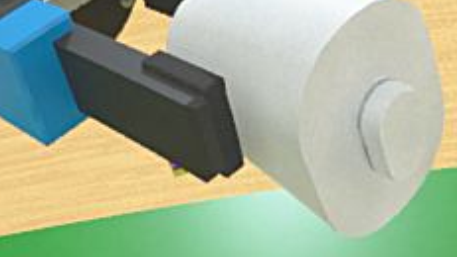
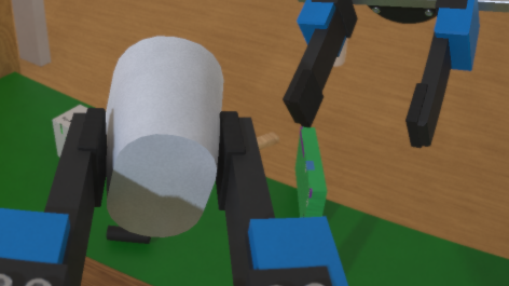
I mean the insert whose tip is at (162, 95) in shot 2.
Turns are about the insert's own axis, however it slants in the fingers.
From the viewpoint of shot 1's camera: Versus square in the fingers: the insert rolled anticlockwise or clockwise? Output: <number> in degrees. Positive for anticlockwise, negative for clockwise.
+11
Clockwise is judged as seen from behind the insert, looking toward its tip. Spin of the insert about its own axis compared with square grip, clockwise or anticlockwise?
clockwise
